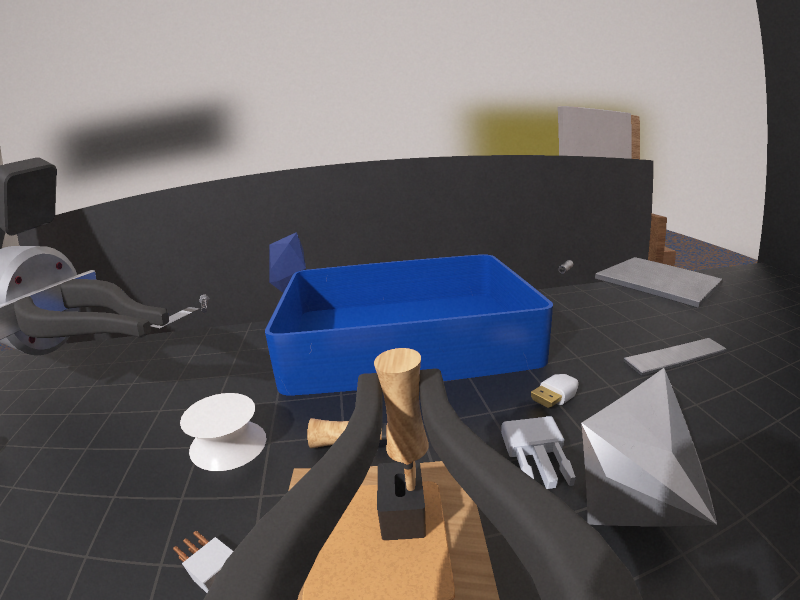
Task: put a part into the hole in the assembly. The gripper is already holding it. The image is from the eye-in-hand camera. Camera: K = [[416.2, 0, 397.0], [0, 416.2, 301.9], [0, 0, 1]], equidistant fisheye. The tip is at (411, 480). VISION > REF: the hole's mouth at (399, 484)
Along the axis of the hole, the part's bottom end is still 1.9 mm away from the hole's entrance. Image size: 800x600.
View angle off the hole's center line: 44.6°

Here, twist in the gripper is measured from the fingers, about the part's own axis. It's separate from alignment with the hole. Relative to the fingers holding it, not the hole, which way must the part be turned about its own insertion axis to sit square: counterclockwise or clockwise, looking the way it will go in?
Counterclockwise

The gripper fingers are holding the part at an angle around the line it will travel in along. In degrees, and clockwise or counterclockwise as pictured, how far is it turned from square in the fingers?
6.0 degrees, clockwise

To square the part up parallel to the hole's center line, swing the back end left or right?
Right

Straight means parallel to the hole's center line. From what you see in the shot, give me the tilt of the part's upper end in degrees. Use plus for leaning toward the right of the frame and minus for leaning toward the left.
-2.1°
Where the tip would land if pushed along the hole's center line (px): (411, 484)

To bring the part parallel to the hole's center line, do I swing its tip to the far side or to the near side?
Far side
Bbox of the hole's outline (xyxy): [394, 473, 405, 497]

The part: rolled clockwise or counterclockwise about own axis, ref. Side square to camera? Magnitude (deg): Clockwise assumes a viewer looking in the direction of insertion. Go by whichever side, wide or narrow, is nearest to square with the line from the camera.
Clockwise, 7.1°
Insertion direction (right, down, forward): [0.07, 0.94, 0.35]

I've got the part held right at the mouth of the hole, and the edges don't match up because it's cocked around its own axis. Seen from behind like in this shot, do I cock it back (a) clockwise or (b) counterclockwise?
b

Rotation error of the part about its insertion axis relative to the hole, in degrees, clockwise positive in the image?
+6.0
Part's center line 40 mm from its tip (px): (399, 375)
